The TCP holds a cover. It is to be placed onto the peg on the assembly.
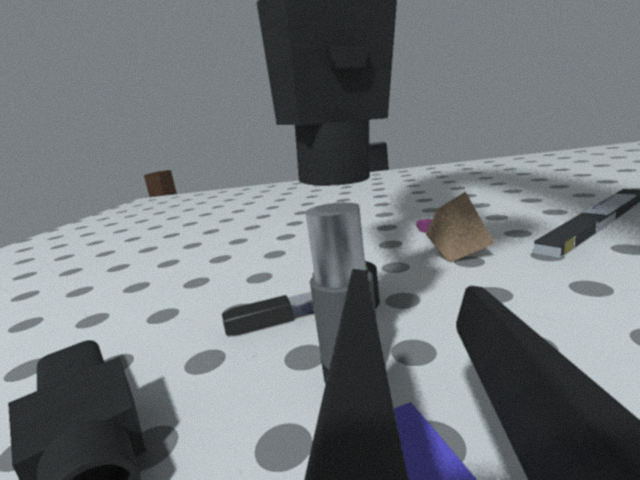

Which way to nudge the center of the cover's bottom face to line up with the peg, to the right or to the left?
left
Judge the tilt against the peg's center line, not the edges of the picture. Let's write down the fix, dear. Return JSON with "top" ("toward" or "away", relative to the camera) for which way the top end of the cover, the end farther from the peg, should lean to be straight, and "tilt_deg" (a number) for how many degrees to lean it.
{"top": "away", "tilt_deg": 2}
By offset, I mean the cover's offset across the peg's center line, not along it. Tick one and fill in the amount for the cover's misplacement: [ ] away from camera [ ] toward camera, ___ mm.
Toward camera, 4.5 mm
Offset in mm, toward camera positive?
4.5 mm
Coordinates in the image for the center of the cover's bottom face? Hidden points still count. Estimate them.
(334, 178)
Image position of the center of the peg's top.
(332, 208)
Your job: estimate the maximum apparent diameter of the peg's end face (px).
55 px
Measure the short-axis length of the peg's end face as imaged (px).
12 px
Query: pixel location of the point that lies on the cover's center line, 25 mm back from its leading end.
(330, 104)
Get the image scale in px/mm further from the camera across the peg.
0.6
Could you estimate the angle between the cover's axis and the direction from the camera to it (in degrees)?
80 degrees
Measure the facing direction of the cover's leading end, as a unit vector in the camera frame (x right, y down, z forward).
[0.06, 0.94, 0.33]
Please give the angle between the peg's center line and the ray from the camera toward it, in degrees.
77 degrees
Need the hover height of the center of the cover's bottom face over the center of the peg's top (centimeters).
1.17 cm
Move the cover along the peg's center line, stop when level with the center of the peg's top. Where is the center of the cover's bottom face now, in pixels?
(337, 210)
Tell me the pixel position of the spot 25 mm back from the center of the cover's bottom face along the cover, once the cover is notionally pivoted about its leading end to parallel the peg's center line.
(325, 104)
